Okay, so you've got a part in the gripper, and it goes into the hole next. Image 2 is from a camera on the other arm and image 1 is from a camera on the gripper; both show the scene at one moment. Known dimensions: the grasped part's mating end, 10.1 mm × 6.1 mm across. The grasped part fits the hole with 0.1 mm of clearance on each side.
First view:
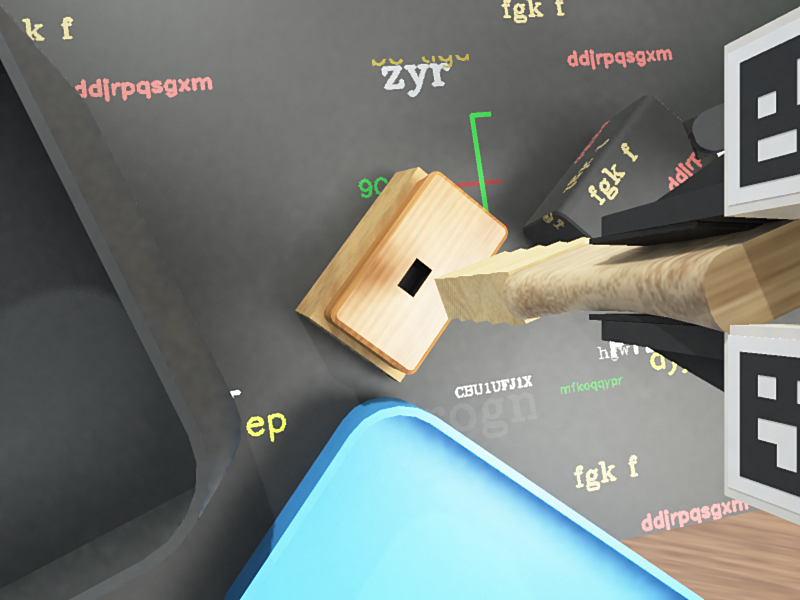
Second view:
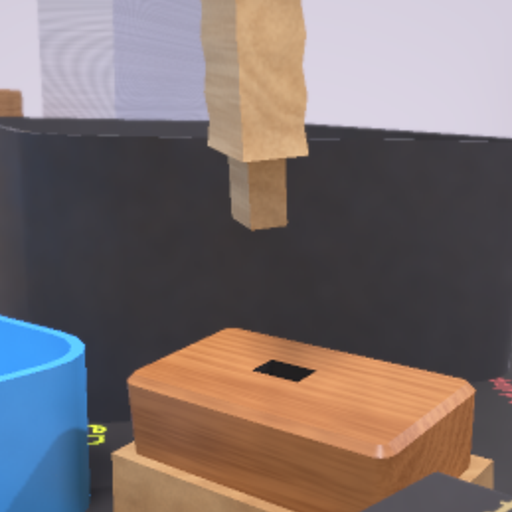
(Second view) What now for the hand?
Twist the part 34° counterclockwise, as seen from its rear end. Move the part 3 mm right and 3 mm farther from the camera. Then slide it straight in.

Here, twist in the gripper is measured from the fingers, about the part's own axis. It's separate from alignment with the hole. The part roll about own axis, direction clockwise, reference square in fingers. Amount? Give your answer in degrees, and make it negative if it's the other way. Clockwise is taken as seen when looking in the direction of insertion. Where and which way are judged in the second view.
-21

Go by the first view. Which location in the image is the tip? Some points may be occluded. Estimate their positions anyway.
(459, 286)

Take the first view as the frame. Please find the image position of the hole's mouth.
(415, 277)

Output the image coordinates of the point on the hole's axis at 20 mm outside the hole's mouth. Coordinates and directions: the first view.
(437, 275)

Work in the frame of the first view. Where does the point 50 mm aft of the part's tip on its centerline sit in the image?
(565, 279)

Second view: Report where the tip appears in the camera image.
(258, 221)

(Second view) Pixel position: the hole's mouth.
(284, 370)

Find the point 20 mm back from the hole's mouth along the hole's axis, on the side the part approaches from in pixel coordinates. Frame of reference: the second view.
(280, 261)

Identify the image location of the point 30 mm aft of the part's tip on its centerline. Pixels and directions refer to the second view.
(249, 17)

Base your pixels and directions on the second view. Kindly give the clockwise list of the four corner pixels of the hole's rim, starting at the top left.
(250, 370), (271, 359), (317, 370), (297, 382)

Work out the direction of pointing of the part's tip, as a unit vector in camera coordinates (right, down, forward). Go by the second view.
[0.05, 0.89, 0.44]

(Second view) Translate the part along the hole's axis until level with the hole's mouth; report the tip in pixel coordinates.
(266, 378)

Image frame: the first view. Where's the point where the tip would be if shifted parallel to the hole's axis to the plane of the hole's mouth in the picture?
(426, 288)
